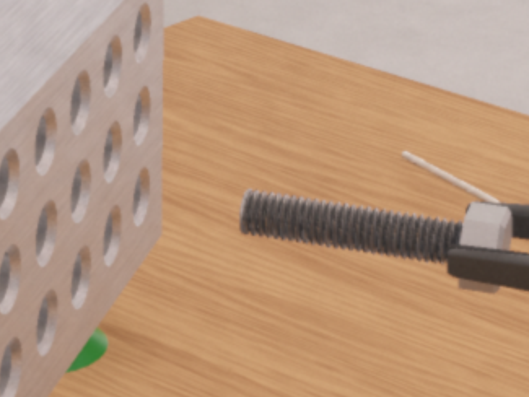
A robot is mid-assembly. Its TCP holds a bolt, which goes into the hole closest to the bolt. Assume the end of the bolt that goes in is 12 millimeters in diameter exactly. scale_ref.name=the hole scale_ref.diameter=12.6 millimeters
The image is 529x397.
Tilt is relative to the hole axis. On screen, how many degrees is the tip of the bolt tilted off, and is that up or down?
2°, up

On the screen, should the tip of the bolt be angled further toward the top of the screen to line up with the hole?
No
